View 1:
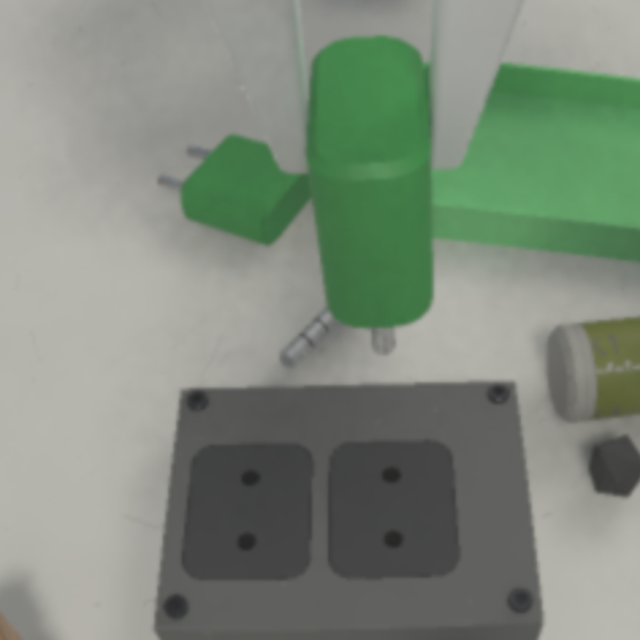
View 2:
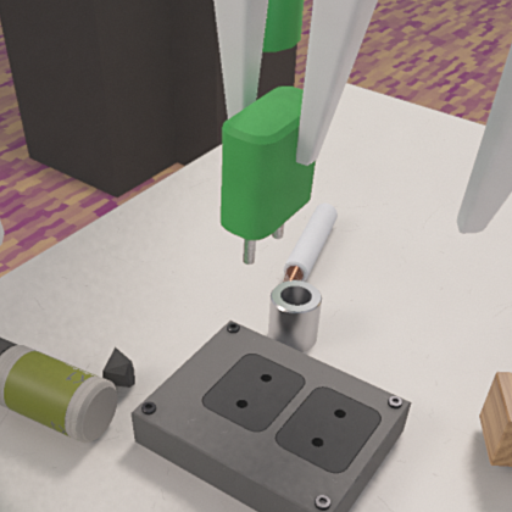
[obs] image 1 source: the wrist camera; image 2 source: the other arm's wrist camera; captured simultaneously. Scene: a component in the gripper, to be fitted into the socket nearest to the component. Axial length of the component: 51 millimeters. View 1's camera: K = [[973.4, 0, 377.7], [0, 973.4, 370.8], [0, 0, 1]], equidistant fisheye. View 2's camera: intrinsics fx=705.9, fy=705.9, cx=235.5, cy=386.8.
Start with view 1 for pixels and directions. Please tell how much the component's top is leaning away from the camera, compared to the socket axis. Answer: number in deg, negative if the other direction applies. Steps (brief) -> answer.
If it were straight, the component would be seen about 42° from end-on
It's seen about 42° from end-on
Its top leans 42 - 42 = 0°
Final answer: 0
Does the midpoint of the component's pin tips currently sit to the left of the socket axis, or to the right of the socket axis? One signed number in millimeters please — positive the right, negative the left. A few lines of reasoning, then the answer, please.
Bottom at (382, 310), socket at (392, 506)
Gap along the axis ≈ 74.0 mm
Pushed straight in, it lands at (386, 504)
Its miss has a component of 5.6 px to the left
Scale that way ≈ 3.92 px/mm
Offset = 5.6 / 3.92 = 1.4 mm
Final answer: -1.4
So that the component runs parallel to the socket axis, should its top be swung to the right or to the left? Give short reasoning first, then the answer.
Bottom at (382, 310)
50 mm back along its center line: (367, 100)
If it were straight, that would be at (378, 100)
The difference has a component of 11.5 px to the left
At about 6.33 px/mm, that's 11.5 / 6.33 = 1.8 mm
Its top leans asin(1.8 / 50) = 2° that way, so its bottom points to the right
Final answer: right
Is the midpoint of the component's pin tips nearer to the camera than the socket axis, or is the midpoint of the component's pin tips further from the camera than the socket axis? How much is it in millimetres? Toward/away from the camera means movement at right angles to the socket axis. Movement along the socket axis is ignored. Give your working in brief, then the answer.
View 1: bottom at (382, 310), socket at (392, 506)
View 2: bottom at (263, 249), socket at (254, 390)
Let g be the gap along the axis, d the offset away from view 1's camera, and s the offset to the right in view 1
s ≈ -1.4 mm
In view 1 it looks 37.9 mm out along the axis: 0.5 g + 0.86 d = 37.9
In view 2 it looks 50.5 mm out along the axis: 0.69 g - 0.61 d + 0.38 s = 50.5
Solving: g = 74.6 mm, d = 0.7 mm
Final answer: further, 0.7 mm
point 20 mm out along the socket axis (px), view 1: (391, 464)
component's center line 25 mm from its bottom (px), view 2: (268, 186)
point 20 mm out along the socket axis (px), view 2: (255, 357)
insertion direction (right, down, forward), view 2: [-0.01, 0.70, 0.72]
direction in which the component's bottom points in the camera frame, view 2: [-0.04, 0.68, 0.73]
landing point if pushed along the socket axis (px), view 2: (256, 392)
